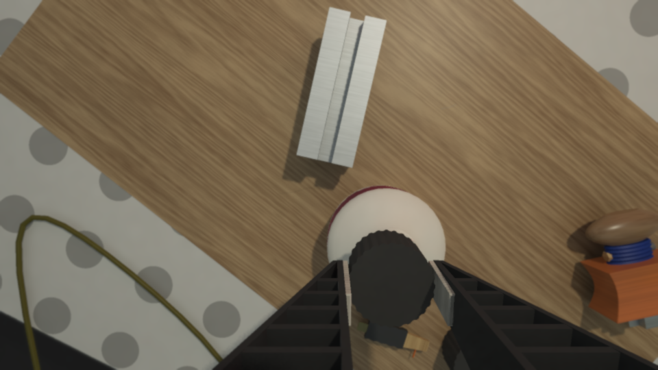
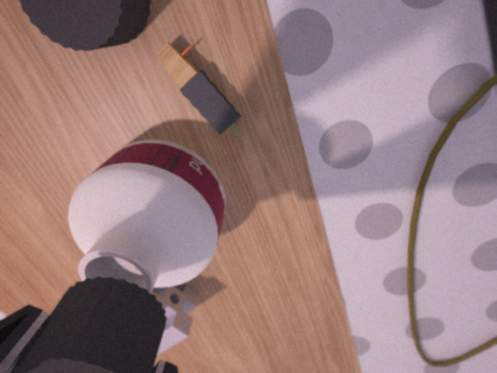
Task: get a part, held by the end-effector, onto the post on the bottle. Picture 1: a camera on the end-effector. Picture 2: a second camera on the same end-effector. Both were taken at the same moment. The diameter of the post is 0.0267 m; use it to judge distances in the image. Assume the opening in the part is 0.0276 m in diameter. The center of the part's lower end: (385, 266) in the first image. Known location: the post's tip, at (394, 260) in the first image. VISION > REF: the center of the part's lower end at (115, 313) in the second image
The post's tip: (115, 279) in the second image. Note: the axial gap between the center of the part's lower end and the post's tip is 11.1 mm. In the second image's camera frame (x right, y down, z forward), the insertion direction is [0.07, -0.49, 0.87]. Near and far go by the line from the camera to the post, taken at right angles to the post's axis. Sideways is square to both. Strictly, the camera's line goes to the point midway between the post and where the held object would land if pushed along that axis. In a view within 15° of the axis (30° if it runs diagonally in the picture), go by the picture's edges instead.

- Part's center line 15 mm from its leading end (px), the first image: (388, 277)
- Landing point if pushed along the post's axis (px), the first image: (382, 260)
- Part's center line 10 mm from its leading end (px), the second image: (101, 342)
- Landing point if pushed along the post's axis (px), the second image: (129, 286)
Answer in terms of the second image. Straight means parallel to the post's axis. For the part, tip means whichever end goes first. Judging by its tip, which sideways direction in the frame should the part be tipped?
Right
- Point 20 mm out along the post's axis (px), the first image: (401, 272)
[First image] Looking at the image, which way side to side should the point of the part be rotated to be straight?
Left
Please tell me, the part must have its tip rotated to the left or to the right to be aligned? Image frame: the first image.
To the left.
